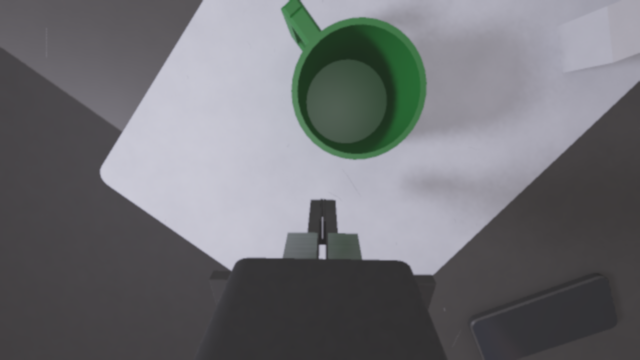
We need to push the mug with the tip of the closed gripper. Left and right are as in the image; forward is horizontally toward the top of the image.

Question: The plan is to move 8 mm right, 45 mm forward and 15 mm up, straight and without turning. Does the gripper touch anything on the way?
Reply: Yes
